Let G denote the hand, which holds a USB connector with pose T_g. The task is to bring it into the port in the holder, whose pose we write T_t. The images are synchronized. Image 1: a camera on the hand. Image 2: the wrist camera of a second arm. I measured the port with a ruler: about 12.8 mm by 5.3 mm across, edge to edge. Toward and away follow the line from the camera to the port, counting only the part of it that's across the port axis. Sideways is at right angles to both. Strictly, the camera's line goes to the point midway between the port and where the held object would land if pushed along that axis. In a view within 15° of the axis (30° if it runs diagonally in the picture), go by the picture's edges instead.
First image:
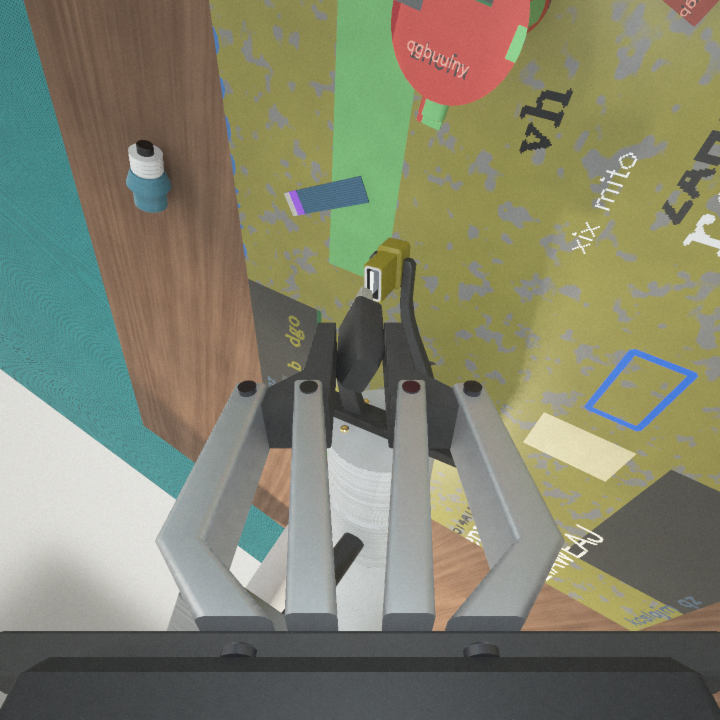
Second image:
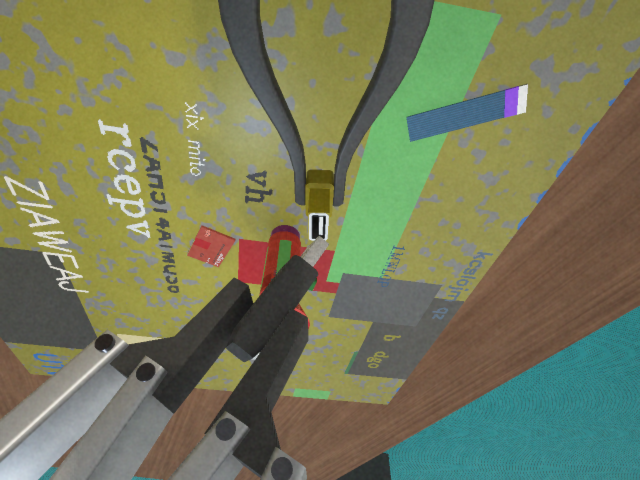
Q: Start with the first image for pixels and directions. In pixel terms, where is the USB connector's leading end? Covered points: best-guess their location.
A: [359, 300]
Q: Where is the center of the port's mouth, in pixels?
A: [372, 284]
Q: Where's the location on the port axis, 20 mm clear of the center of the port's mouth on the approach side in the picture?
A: [346, 309]
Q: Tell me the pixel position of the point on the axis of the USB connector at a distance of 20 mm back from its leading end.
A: [359, 330]
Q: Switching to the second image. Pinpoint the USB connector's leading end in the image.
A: [317, 246]
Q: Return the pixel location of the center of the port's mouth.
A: [318, 227]
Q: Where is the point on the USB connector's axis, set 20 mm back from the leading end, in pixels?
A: [286, 289]
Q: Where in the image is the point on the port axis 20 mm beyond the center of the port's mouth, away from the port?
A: [317, 270]
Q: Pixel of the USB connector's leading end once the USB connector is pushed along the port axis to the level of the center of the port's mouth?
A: [318, 224]
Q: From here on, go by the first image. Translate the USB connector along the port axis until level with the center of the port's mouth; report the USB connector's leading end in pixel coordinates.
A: [372, 287]
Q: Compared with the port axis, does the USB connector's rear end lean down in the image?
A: yes
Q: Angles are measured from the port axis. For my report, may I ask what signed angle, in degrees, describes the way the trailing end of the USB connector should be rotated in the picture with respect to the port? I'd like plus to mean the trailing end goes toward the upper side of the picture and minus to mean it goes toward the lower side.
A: +21°
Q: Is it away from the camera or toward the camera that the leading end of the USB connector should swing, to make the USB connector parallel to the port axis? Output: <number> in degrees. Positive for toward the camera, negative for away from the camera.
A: +21
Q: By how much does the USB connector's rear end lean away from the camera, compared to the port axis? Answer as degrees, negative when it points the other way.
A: -21
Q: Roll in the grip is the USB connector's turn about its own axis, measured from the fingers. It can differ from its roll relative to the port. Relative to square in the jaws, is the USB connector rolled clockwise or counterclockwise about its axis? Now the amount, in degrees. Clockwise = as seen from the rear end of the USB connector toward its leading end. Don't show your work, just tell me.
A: clockwise, 26°
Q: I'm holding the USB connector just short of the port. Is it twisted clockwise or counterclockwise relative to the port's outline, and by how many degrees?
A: Clockwise, 26 degrees.
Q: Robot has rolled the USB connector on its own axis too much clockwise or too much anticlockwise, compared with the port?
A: clockwise
